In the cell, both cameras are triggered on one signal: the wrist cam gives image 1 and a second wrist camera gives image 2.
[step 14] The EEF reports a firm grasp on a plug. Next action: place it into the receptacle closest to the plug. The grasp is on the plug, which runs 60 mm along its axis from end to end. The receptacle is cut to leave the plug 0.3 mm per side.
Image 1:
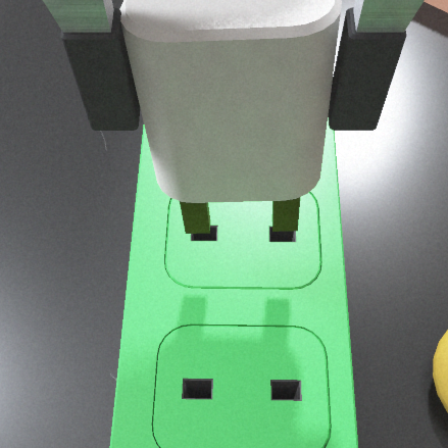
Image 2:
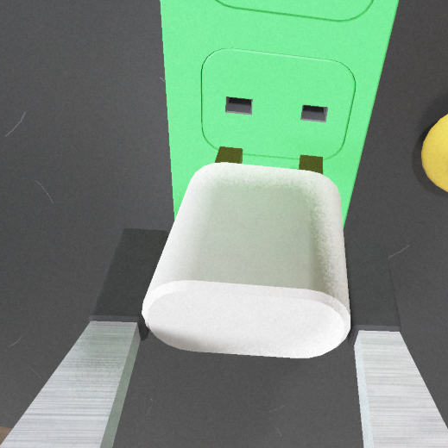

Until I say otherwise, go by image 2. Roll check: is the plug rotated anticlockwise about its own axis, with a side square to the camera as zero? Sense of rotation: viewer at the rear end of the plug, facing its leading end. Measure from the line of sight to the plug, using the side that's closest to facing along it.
Yes
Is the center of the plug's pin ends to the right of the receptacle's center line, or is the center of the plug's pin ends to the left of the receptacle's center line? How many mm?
Left, 0.9 mm
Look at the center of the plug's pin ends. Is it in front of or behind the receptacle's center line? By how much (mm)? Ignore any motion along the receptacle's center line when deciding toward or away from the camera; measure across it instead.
Behind, 6.9 mm
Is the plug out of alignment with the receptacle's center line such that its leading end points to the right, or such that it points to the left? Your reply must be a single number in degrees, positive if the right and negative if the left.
2
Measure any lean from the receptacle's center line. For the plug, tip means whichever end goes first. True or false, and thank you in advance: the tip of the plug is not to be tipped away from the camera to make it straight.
True
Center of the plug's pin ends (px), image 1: (241, 227)
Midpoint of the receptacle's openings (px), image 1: (243, 233)
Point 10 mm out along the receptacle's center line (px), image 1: (243, 213)
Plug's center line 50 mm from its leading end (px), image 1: (232, 52)
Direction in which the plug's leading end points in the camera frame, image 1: [0.04, 0.51, 0.86]
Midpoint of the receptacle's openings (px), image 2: (277, 109)
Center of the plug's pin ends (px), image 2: (271, 156)
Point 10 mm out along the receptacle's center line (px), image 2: (276, 128)
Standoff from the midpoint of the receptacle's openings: 14.0 mm
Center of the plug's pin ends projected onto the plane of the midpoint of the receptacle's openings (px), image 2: (272, 129)
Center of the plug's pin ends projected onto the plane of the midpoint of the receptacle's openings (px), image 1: (240, 254)
